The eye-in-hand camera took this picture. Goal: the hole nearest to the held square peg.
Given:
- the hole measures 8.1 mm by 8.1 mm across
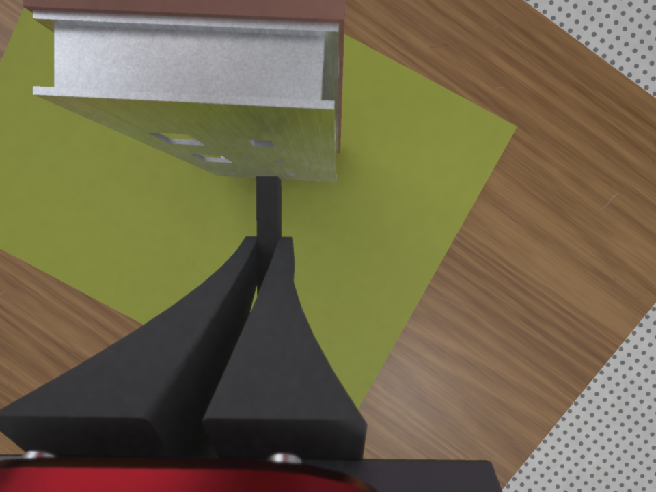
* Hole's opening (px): [262, 143]
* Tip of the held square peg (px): [269, 178]
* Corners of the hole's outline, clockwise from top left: [247, 139], [271, 141], [275, 147], [254, 146]
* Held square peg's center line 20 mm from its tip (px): [269, 232]
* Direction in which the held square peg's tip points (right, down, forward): [0.01, -1.00, -0.06]
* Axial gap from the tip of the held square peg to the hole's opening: 11 mm
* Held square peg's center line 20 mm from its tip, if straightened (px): [266, 232]
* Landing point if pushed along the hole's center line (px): [270, 146]
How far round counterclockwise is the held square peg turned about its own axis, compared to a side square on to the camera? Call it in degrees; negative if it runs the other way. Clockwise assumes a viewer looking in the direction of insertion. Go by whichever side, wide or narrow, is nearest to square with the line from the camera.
12
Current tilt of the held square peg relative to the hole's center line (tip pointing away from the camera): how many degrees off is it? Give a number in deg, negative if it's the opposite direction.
1
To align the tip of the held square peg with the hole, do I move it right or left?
Left
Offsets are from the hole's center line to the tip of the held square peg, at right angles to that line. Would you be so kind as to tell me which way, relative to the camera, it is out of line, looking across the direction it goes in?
Away from the camera
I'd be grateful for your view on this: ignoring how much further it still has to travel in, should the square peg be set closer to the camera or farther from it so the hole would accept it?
closer
